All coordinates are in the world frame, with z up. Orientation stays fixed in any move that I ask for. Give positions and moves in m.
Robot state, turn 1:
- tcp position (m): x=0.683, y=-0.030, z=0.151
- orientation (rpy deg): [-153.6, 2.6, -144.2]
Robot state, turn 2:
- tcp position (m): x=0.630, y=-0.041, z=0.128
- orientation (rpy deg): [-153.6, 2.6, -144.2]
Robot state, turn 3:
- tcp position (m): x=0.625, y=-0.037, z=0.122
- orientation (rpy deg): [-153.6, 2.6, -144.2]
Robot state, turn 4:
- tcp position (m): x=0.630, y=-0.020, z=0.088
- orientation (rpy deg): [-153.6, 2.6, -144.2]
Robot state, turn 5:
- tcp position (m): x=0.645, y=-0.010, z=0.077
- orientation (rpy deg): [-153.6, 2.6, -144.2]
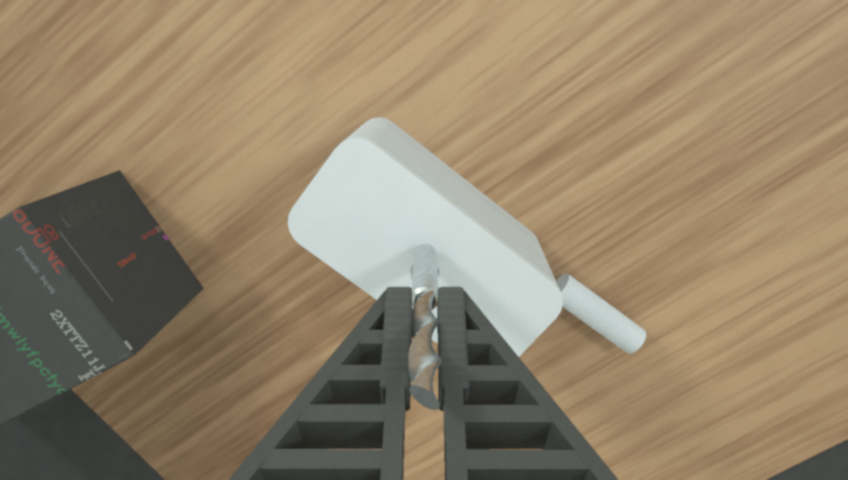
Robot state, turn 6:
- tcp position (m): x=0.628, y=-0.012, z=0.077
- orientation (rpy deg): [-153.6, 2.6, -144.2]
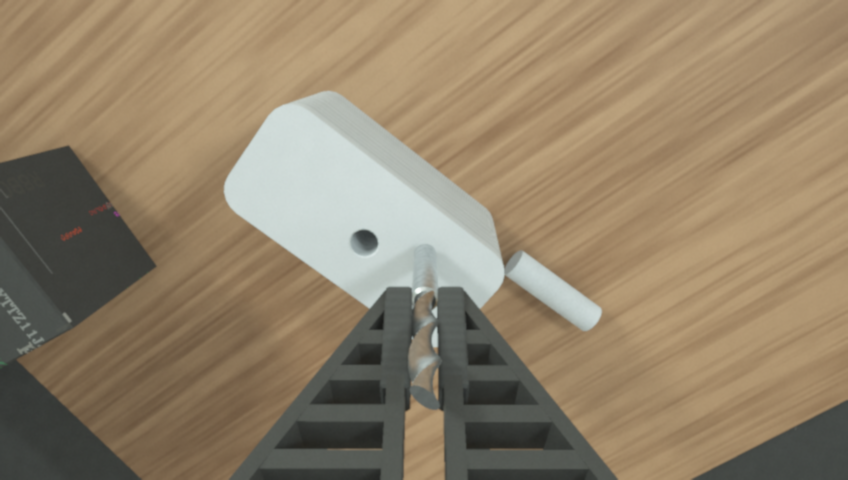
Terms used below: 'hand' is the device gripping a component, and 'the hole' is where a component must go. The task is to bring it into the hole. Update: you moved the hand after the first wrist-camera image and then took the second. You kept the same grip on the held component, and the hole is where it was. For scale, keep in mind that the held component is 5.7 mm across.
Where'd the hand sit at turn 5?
x=0.645, y=-0.010, z=0.077
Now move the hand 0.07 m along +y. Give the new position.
x=0.628, y=0.058, z=0.077
